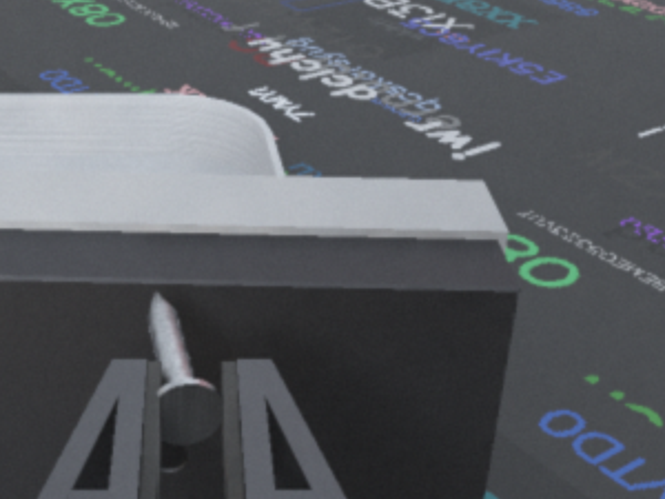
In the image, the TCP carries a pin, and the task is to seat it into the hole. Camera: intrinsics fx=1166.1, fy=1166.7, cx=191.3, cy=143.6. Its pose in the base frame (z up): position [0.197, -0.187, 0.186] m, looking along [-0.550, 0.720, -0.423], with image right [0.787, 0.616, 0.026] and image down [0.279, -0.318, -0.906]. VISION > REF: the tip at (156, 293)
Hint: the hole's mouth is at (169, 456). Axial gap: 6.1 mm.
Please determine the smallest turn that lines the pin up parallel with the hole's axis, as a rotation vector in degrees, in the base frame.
[0, 0, -9]
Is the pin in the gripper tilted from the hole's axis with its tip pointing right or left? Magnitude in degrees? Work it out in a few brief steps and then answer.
Tip at (156, 293)
20 mm back along its center line: (177, 378)
If it were straight, that would be at (152, 378)
The difference has a component of 25.5 px right
At about 7.86 px/mm, that's 25.5 / 7.86 = 3.2 mm
Its back end leans asin(3.2 / 20) = 9° that way, so its tip points left
Answer: left, 9°
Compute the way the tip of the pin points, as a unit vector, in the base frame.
[-0.74, 0.68, 0.00]
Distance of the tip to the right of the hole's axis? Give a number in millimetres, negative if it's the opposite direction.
-2.8
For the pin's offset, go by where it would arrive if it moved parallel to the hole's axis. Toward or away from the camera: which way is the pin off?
Toward the camera
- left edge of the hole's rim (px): (151, 455)
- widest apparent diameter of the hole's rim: 36 px
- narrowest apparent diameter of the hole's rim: 28 px
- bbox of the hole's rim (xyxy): [151, 442, 186, 470]
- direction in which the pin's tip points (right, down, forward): [-0.16, -0.43, 0.89]
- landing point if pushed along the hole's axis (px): (157, 271)
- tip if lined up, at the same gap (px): (168, 482)
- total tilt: 9°
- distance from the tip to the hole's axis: 34.4 mm
